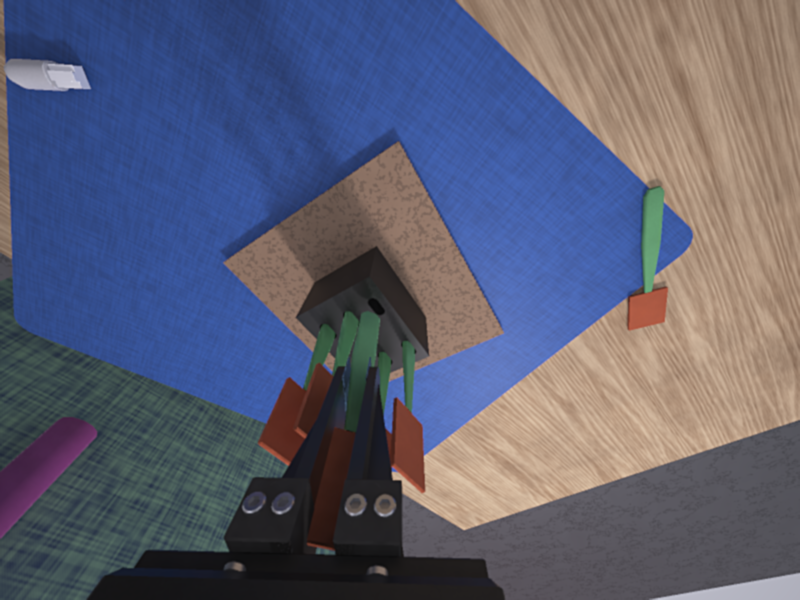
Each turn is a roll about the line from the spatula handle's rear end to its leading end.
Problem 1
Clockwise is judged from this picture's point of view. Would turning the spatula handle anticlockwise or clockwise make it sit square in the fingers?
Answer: Anticlockwise
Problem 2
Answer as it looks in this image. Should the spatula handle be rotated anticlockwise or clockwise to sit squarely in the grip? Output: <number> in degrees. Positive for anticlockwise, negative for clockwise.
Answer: +25.2
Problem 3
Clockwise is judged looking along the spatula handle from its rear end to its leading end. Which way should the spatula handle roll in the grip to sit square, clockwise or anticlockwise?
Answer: Anticlockwise
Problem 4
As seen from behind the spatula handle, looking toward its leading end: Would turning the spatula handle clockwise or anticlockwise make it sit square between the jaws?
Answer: Anticlockwise
